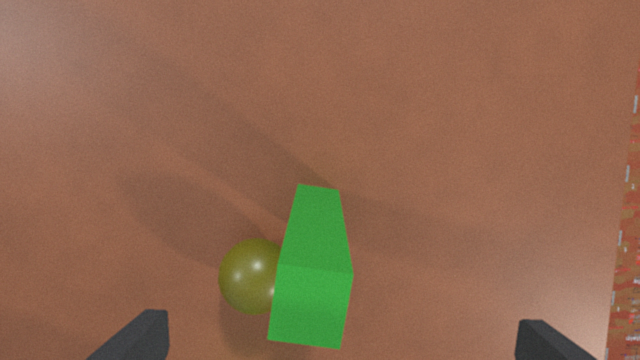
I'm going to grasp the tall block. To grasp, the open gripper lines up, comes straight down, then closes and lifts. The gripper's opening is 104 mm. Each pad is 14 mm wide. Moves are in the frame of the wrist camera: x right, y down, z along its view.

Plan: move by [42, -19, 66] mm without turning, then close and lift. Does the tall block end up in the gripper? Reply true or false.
false

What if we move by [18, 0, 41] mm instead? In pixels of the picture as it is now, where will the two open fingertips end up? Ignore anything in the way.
[251, 290] and [510, 297]

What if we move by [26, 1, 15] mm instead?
[262, 315] and [570, 323]

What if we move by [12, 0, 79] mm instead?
[253, 269] and [463, 275]

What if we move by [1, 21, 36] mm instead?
[205, 348] and [473, 355]
